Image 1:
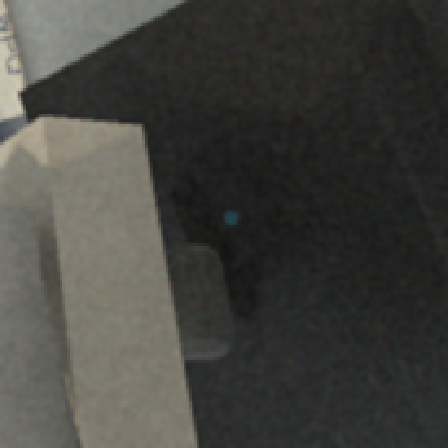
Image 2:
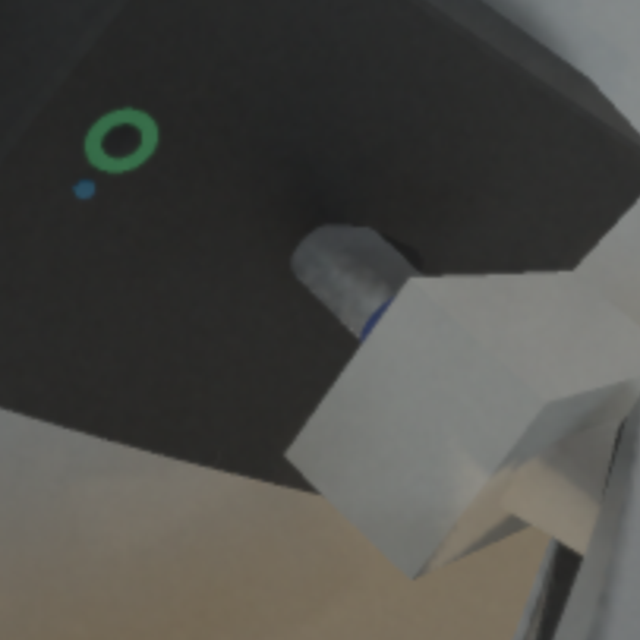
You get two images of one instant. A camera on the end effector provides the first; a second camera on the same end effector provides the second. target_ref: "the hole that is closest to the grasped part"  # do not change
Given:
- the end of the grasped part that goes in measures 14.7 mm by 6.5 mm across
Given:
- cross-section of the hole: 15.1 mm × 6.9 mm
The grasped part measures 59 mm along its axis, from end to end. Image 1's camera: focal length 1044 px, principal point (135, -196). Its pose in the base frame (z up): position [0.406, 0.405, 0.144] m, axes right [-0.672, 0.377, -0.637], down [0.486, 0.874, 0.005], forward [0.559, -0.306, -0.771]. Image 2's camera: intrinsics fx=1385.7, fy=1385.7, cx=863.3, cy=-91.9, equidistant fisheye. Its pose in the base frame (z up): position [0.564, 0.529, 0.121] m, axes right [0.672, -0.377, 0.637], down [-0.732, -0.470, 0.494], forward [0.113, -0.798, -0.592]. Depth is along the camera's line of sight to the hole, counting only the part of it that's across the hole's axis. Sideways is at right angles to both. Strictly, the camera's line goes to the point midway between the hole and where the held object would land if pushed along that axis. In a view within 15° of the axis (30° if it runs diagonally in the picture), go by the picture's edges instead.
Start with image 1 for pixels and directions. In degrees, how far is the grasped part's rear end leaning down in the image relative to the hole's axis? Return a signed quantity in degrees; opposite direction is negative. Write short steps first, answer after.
Tip at (213, 300)
20 mm back along its center line: (99, 302)
If it were straight, that would be at (122, 358)
The difference has a component of 59.7 px up in the image
At about 8.44 px/mm, that's 59.7 / 8.44 = 7.1 mm
Its rear end leans asin(7.1 / 20) = 21° that way, so its tip points down in the image
Final answer: -21
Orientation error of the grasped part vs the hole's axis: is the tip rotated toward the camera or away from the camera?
Toward
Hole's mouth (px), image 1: (201, 228)
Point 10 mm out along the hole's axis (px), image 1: (158, 251)
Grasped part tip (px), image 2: (332, 248)
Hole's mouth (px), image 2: (374, 260)
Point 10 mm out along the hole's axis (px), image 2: (413, 320)
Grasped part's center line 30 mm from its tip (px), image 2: (536, 439)
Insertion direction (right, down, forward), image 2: [-0.64, -0.49, 0.59]
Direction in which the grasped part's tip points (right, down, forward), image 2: [-0.79, -0.56, 0.27]
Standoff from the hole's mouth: 2.6 mm
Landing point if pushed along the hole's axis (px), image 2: (322, 232)
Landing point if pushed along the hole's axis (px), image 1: (223, 293)
